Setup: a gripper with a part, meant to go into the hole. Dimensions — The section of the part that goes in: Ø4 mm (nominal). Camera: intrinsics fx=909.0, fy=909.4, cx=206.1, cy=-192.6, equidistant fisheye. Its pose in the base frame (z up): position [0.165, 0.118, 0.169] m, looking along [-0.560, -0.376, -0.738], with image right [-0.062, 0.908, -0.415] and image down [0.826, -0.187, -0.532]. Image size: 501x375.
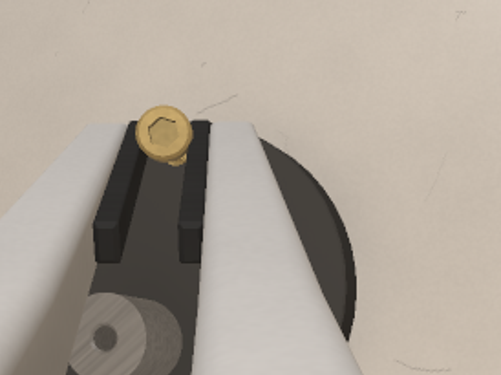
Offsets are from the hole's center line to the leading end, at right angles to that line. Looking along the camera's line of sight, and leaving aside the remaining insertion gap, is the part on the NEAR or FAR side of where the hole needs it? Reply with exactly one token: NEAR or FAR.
NEAR

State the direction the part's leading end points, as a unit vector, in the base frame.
[-0.12, -0.39, -0.91]

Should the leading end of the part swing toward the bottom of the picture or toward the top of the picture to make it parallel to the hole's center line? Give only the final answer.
Down

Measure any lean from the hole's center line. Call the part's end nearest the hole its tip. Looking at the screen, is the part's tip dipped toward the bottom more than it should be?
No

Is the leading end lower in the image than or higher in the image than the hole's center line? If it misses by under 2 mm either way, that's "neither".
Higher

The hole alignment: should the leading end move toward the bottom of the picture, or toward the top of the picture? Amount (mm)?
31.4 mm down

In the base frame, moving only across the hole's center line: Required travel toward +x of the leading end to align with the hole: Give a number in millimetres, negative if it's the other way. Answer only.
25.9

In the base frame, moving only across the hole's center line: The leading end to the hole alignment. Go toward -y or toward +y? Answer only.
-y

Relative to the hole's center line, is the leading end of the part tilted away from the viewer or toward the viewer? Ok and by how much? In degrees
24 deg away

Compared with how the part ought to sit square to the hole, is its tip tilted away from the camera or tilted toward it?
Away from the camera

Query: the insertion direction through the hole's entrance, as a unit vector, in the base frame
[0.00, 0.00, -1.00]
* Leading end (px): (176, 151)
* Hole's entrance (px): (103, 338)
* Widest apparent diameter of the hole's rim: 25 px
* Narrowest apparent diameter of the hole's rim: 23 px
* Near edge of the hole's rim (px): (114, 341)
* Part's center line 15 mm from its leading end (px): (168, 139)
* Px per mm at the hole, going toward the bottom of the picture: 5.3
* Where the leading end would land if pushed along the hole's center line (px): (278, 200)
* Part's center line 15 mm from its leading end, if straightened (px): (120, 123)
